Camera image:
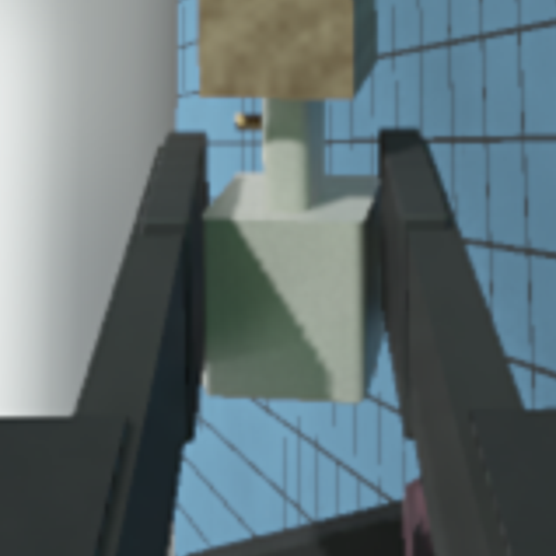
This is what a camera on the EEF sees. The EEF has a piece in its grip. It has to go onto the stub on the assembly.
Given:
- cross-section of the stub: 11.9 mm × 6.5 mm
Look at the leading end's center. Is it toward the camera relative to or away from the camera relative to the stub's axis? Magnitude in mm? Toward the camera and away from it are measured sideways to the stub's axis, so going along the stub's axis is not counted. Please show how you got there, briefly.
Leading end at (298, 364), stub at (437, 493)
Gap along the axis ≈ 13.2 mm
Pushed straight on, it lands at (301, 487)
Its miss has a component of 5.0 px away from the camera
Scale that way ≈ 3.86 px/mm
Offset = 5.0 / 3.86 = 1.3 mm
Answer: Away, 1.3 mm
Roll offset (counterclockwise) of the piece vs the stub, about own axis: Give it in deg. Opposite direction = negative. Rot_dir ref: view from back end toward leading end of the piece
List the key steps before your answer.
Across its leading end, its midline runs from (222, 361) to (376, 368)
Matched to the stub, that would run from (220, 365) to (376, 364)
So it's rolled about 9° clockwise
Answer: -9
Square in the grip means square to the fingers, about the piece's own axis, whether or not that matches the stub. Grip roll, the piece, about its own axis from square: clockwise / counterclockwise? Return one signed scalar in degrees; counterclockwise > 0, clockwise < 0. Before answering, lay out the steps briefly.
Across its leading end, its midline runs from (222, 361) to (376, 368)
Square in the fingers, that would run from (220, 365) to (376, 364)
So it's rolled about 9° clockwise
Answer: -9
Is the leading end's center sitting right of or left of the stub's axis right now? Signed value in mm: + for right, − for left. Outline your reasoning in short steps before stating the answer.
Leading end at (298, 364), stub at (437, 493)
Gap along the axis ≈ 13.2 mm
Pushed straight on, it lands at (301, 487)
Its miss has a component of 136.0 px left
Scale that way ≈ 9.26 px/mm
Offset = 136.0 / 9.26 = 14.7 mm
Answer: -14.7
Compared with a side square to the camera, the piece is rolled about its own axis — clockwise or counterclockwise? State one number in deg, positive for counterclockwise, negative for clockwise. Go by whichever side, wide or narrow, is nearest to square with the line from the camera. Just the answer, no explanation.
-8
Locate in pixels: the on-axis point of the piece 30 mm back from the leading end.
(294, 88)
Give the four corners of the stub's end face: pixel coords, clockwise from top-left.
(418, 476), (448, 476), (456, 510), (425, 510)
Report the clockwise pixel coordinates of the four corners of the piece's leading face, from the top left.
(240, 329), (385, 335), (366, 405), (201, 397)
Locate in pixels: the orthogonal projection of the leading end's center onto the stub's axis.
(434, 368)
